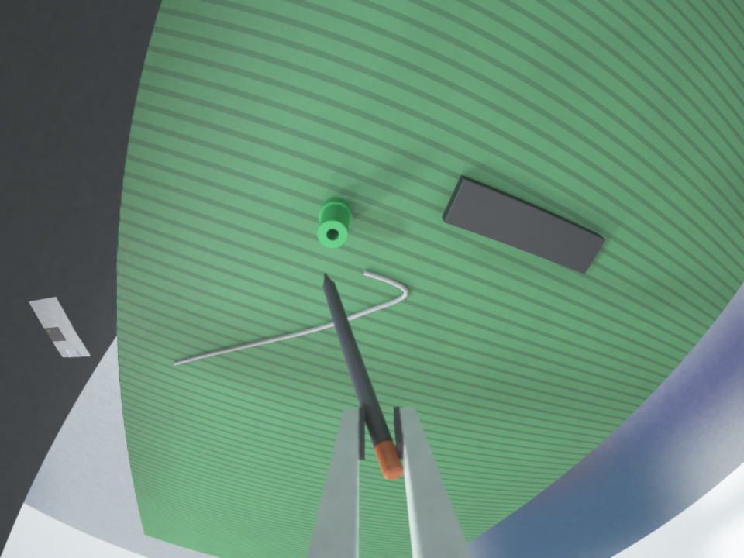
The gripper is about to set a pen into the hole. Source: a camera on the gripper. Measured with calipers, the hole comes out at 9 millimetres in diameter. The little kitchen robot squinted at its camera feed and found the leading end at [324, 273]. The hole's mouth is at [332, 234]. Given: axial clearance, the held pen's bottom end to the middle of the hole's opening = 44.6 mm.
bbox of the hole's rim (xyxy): [326, 228, 339, 240]
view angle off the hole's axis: 26.5 degrees
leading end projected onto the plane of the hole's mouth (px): [330, 238]
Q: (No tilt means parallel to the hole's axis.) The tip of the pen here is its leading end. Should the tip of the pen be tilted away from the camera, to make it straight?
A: No
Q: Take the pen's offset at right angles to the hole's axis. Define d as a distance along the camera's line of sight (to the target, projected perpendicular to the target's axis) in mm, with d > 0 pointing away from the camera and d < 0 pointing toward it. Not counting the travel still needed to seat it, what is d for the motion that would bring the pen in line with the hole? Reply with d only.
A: -3.4
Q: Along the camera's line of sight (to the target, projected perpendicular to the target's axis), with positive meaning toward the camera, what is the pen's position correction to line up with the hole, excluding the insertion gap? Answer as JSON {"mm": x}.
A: {"mm": 3.4}
